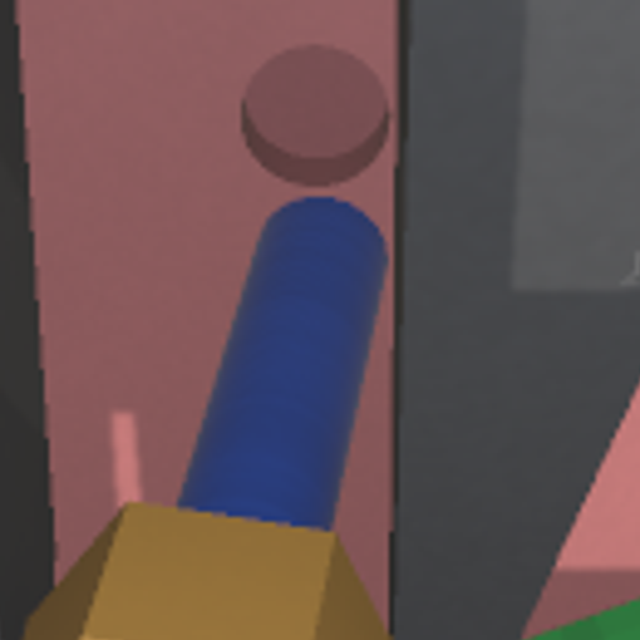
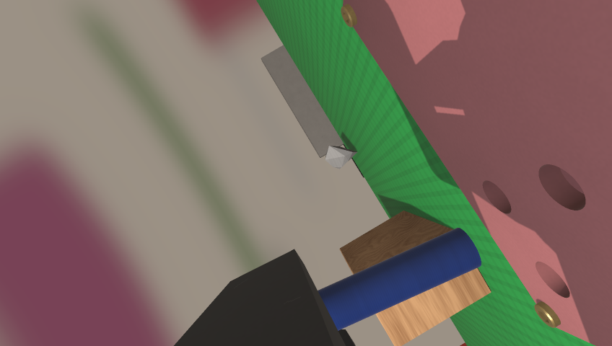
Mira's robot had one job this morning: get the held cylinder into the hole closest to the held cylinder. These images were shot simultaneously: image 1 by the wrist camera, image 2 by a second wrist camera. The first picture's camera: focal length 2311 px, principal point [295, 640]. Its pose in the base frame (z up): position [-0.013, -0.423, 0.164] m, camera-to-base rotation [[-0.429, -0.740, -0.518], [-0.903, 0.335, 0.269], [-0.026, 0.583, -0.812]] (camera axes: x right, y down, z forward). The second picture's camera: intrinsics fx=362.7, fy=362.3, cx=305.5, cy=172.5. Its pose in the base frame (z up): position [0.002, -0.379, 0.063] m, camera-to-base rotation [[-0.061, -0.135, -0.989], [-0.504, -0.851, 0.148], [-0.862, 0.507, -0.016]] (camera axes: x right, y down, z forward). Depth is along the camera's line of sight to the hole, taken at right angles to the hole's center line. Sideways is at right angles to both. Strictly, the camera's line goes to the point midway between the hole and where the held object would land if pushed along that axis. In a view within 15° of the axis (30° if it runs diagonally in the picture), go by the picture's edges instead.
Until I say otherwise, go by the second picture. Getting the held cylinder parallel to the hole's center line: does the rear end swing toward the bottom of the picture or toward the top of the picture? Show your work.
Tip at [467, 247]
20 mm back along its center line: [367, 292]
If it were straight, that would be at [372, 303]
The difference has a component of 12.6 px toward the top of the picture
At about 5.96 px/mm, that's 12.6 / 5.96 = 2.1 mm
Its rear end leans asin(2.1 / 20) = 6° that way, so its tip points toward the bottom of the picture
Final answer: down
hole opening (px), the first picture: [315, 117]
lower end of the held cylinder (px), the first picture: [322, 256]
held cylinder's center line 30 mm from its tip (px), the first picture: [243, 560]
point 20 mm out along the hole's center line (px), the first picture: [308, 256]
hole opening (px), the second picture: [560, 187]
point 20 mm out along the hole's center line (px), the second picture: [466, 243]
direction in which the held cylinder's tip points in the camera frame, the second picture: [0.91, -0.41, 0.01]
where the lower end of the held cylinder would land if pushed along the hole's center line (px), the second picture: [562, 190]
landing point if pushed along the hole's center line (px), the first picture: [327, 117]
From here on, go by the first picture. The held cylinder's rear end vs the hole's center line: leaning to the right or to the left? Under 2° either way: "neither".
left
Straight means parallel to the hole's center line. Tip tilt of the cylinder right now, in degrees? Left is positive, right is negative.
-6°
